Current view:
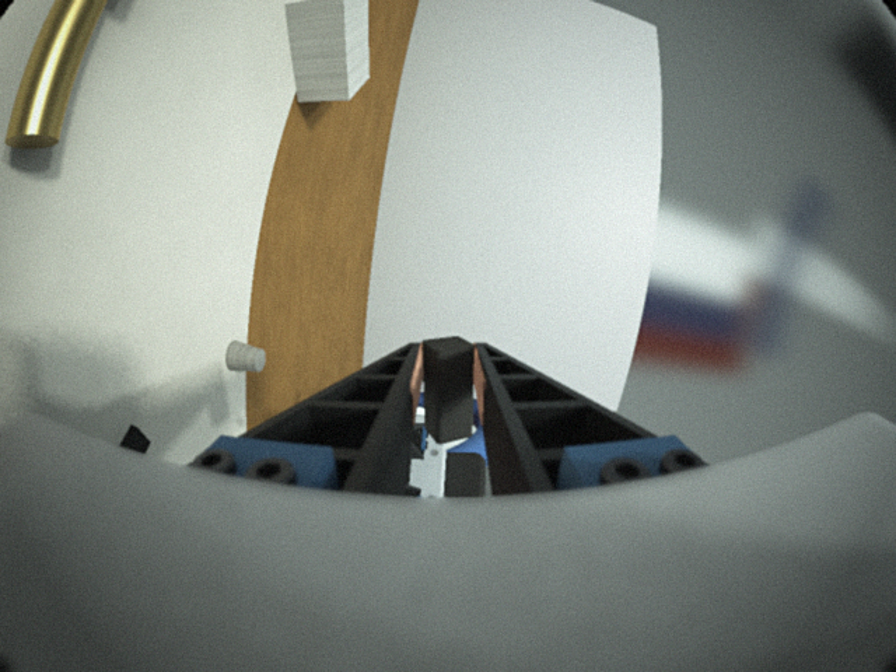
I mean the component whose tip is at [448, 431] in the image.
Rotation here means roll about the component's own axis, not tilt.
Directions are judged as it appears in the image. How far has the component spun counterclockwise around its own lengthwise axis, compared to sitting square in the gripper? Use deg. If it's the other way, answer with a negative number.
24
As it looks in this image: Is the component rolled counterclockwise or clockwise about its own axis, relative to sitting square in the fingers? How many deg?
counterclockwise, 24°
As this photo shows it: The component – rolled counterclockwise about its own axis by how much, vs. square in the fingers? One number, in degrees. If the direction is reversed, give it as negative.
24
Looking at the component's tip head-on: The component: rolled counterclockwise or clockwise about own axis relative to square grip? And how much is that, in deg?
clockwise, 24°
